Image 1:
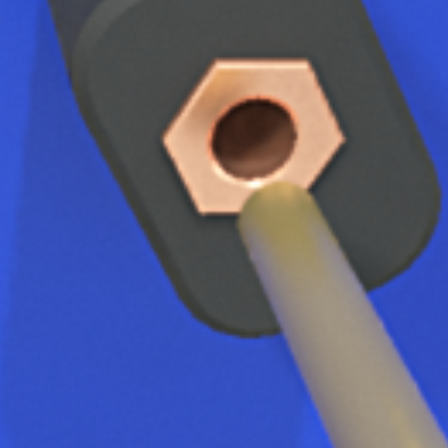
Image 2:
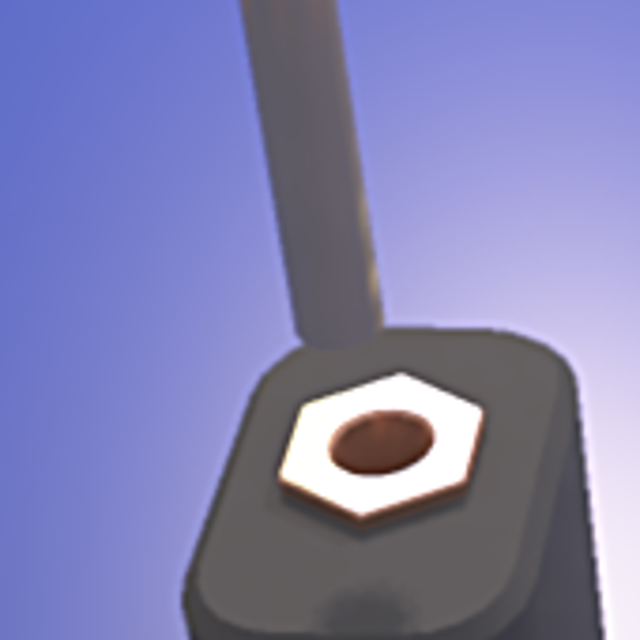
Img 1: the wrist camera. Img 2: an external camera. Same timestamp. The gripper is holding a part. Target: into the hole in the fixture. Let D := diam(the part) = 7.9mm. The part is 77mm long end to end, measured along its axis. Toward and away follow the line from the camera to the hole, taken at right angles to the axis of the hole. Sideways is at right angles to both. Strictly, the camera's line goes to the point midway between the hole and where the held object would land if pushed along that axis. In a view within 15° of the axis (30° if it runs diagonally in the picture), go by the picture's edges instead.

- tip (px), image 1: [277, 218]
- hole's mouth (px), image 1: [254, 141]
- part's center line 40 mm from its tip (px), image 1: [367, 402]
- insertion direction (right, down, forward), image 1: [0.01, -0.51, 0.86]
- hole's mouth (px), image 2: [381, 442]
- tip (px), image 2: [339, 322]
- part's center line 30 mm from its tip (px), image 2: [294, 39]
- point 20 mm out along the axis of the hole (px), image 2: [354, 268]
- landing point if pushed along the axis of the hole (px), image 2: [361, 457]
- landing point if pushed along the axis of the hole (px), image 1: [250, 164]
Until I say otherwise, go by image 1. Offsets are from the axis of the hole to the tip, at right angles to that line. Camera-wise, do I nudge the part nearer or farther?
nearer
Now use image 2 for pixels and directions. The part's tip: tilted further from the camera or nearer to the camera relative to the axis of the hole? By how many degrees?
0.0 degrees
